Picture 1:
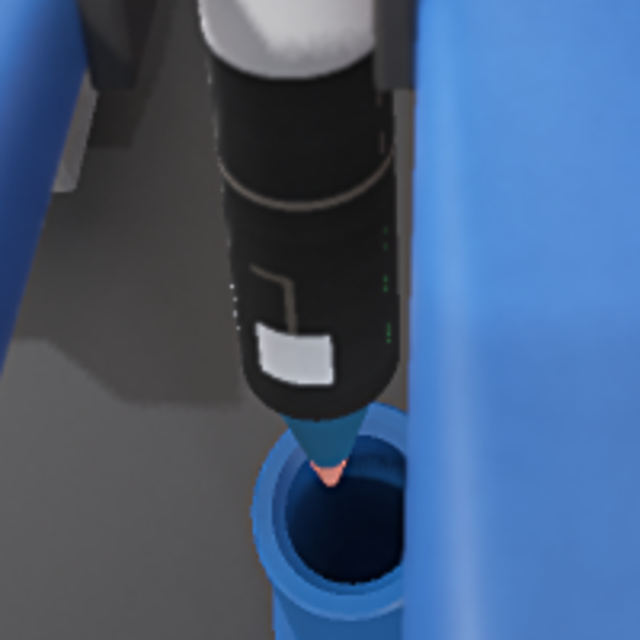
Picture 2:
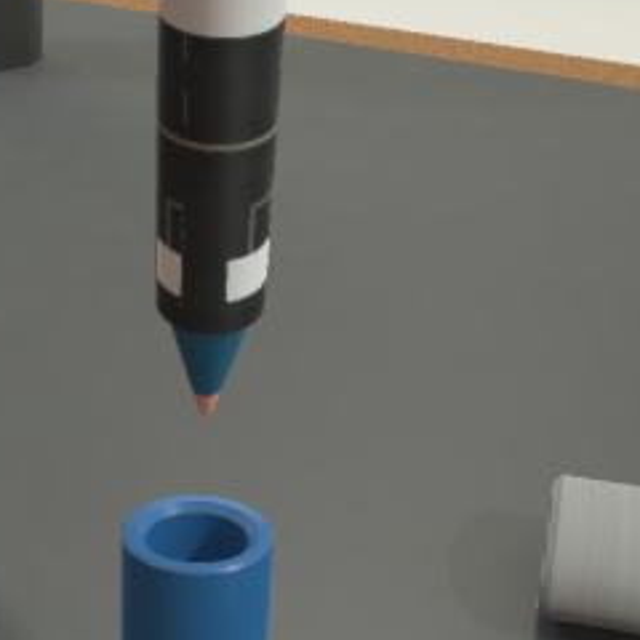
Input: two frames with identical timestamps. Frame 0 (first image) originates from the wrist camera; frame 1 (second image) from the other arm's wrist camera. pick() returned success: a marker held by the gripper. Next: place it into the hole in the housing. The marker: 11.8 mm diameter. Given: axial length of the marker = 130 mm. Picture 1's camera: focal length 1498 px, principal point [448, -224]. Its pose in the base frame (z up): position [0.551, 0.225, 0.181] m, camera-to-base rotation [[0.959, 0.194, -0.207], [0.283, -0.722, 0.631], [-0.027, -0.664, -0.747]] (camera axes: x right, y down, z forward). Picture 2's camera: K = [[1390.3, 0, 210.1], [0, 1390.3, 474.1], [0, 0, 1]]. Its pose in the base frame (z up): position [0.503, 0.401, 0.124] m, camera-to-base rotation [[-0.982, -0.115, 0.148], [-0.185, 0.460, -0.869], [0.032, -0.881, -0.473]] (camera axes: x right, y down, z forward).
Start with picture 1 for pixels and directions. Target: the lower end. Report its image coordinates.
[330, 478]

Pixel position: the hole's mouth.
[354, 503]

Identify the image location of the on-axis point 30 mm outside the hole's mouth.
[323, 381]

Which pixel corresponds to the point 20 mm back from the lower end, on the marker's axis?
[318, 317]

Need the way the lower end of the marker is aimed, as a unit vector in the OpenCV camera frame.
[0.00, 0.84, 0.54]

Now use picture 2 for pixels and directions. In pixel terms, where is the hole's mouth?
[197, 530]

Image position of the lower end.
[205, 413]

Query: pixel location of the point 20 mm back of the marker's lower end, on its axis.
[211, 272]

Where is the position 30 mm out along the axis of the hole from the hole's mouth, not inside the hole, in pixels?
[205, 294]

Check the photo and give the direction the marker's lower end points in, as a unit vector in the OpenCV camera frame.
[-0.03, 0.72, 0.70]

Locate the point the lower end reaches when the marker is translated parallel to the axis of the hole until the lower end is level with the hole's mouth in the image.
[201, 521]

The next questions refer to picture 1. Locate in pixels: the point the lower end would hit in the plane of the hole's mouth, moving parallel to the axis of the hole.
[344, 530]

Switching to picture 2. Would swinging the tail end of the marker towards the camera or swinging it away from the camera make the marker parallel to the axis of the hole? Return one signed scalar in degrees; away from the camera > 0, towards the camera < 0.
16

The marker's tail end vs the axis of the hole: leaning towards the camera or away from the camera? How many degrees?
16° towards

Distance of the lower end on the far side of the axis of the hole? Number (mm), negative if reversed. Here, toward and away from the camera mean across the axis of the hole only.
2.2

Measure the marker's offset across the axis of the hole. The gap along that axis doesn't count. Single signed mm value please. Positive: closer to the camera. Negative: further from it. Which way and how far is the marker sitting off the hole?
-2.2
